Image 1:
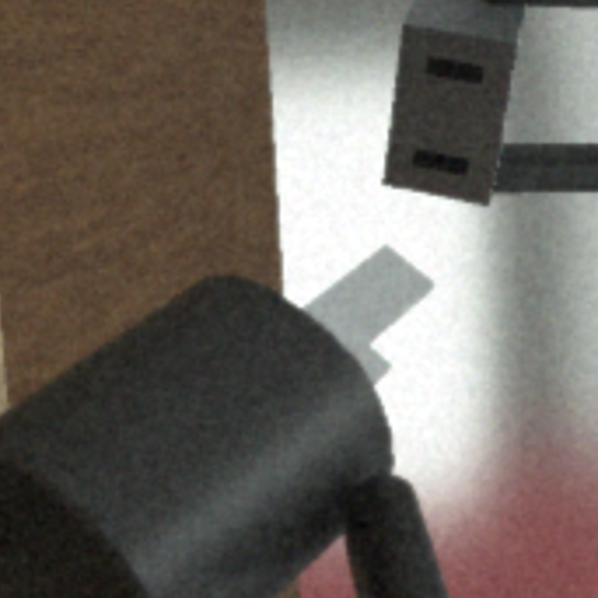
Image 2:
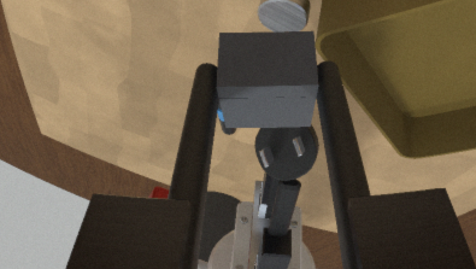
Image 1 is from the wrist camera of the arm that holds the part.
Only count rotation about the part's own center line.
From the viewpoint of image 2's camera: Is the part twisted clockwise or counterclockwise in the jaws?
Counterclockwise
